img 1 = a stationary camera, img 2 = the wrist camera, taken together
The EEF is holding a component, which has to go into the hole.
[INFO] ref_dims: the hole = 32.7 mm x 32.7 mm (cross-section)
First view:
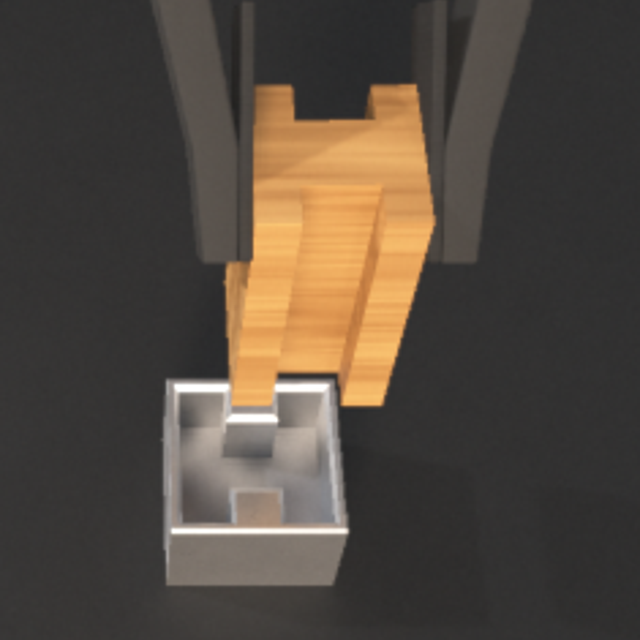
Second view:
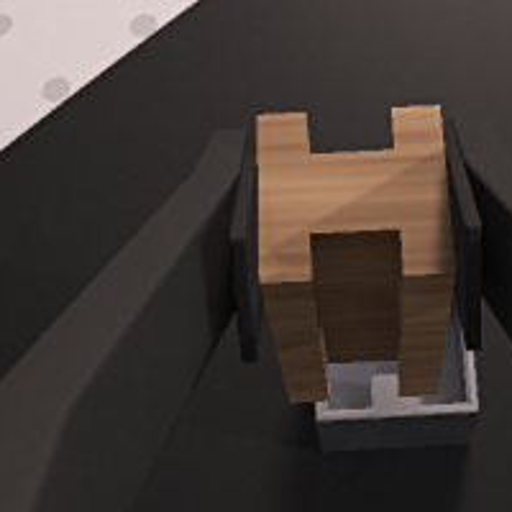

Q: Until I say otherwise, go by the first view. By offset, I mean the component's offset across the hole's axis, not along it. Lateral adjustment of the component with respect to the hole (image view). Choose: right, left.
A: Left

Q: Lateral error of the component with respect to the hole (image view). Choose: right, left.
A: Right

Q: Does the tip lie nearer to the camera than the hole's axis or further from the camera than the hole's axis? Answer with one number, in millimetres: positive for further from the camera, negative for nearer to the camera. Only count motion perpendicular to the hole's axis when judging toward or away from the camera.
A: 10.4

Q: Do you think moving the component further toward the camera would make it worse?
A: No

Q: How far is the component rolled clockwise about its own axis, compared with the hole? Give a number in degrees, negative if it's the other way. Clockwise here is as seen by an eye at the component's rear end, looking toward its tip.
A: 0

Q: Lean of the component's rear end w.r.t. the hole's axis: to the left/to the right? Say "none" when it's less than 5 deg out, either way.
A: none

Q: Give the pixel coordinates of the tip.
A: (301, 342)

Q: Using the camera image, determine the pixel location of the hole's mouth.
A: (254, 453)

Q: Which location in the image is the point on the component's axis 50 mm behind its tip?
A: (329, 195)

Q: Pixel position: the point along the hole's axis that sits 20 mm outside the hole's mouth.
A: (262, 408)

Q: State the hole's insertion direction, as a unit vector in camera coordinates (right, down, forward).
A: [0.03, 0.52, 0.85]

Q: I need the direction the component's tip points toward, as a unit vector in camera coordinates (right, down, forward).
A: [0.03, 0.52, 0.85]

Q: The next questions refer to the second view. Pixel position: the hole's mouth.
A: (392, 339)

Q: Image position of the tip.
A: (360, 330)

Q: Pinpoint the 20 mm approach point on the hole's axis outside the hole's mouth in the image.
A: (393, 308)

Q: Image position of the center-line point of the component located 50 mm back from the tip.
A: (354, 225)

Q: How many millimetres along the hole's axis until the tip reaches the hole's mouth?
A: 31.6 mm

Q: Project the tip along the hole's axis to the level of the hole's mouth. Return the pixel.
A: (362, 377)

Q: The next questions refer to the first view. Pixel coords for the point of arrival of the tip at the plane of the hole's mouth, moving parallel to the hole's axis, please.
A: (286, 417)

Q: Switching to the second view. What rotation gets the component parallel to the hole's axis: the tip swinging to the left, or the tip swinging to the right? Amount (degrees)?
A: 0 deg

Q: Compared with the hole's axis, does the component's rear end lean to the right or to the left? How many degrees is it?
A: 0 deg
